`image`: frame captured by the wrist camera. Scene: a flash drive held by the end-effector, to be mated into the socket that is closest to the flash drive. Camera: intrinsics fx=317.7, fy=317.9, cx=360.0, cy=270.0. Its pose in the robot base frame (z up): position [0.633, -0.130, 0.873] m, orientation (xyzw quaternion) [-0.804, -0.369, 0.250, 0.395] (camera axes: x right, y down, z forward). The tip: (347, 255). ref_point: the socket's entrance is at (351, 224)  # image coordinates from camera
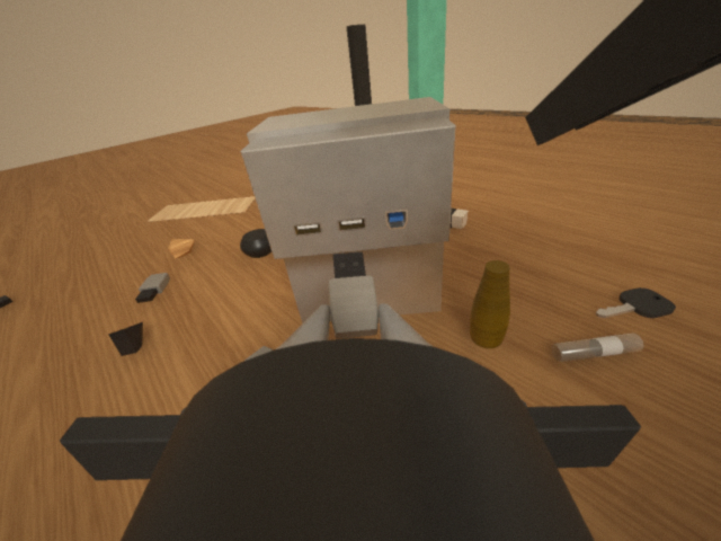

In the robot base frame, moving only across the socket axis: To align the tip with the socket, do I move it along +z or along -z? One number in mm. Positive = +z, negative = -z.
0
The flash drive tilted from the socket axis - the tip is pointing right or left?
left
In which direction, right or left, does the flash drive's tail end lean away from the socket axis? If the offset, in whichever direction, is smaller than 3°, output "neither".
right
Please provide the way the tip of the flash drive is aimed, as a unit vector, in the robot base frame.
[-0.75, 0.49, 0.44]
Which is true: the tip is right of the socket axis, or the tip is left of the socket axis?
left
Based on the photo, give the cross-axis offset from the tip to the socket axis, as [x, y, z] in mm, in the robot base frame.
[0.8, 1.1, -0.5]
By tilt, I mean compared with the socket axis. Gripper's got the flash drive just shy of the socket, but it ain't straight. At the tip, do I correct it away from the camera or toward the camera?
Away
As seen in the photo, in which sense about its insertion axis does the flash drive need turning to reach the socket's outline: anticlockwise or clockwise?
anticlockwise
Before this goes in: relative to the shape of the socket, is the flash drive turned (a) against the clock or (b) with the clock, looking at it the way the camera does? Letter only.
b
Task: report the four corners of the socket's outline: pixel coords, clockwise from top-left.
(338, 221), (364, 218), (365, 227), (339, 230)
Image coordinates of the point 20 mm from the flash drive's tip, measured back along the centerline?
(352, 300)
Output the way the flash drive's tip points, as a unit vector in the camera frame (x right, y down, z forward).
[-0.11, -0.86, 0.49]
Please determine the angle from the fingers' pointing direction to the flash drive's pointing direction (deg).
28
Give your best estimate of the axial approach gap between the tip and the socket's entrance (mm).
28
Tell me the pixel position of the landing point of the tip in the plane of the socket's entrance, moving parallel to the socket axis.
(348, 223)
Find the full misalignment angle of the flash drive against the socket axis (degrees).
27
